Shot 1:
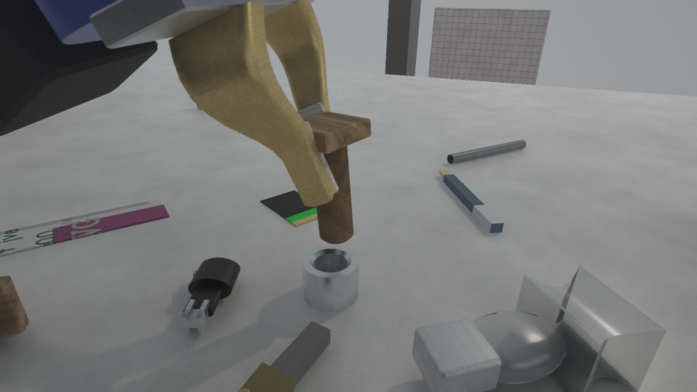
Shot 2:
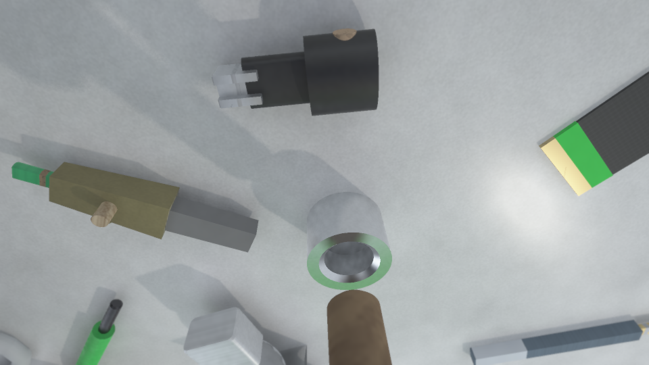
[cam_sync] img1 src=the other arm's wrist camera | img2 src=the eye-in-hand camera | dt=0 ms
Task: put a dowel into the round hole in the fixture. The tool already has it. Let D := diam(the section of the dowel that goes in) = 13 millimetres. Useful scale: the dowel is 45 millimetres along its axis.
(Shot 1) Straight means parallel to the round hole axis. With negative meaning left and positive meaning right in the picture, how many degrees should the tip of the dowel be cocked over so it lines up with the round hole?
-5°

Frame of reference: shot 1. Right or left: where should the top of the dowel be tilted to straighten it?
right

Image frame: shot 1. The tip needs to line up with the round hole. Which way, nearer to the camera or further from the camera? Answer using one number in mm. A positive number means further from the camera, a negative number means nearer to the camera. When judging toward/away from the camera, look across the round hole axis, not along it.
0.4
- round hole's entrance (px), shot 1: (330, 259)
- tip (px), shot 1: (336, 237)
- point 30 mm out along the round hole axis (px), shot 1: (330, 191)
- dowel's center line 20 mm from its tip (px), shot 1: (332, 189)
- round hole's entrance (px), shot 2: (349, 263)
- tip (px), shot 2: (352, 303)
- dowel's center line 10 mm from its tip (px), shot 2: (357, 339)
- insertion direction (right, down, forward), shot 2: [-0.04, -0.59, 0.81]
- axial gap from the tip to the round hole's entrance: 10.7 mm
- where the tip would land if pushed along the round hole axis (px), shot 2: (348, 269)
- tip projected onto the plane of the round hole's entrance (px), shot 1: (336, 260)
